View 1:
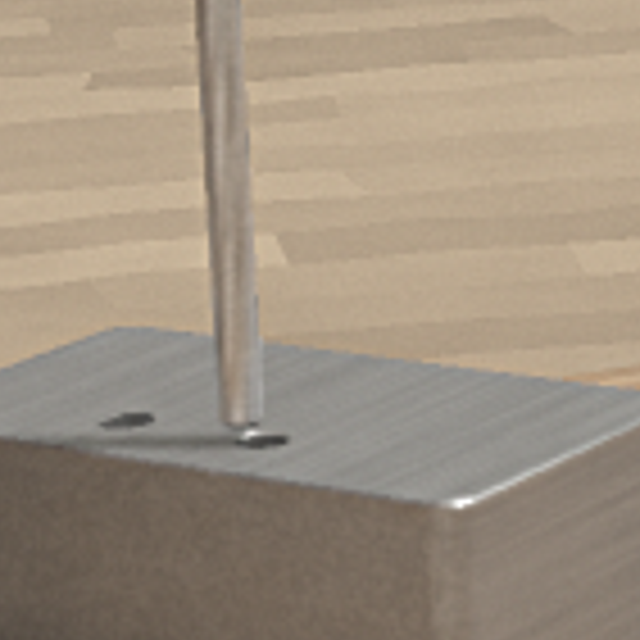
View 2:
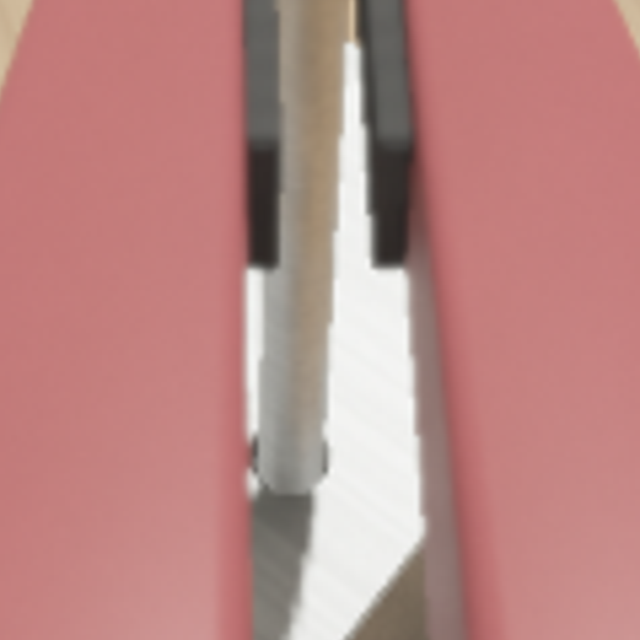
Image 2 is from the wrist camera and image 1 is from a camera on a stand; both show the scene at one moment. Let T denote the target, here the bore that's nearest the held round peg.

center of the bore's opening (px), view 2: (289, 455)
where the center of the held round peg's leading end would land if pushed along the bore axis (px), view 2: (289, 482)
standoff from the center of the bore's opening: 1.6 mm
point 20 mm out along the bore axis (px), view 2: (295, 268)
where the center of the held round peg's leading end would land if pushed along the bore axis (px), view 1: (242, 441)
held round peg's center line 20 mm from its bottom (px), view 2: (298, 279)
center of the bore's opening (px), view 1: (261, 440)
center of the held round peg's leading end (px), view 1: (241, 423)
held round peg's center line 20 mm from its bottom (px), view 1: (229, 203)
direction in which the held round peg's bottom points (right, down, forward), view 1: [0.07, 0.94, 0.33]

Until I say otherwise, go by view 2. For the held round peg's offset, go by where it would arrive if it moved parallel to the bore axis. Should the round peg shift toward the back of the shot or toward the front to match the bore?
Toward the back

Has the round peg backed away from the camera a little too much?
No

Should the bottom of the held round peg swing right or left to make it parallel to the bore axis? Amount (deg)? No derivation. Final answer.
0.2° right

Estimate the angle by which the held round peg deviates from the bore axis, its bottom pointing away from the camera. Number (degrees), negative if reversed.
0.0
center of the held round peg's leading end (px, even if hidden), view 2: (290, 468)
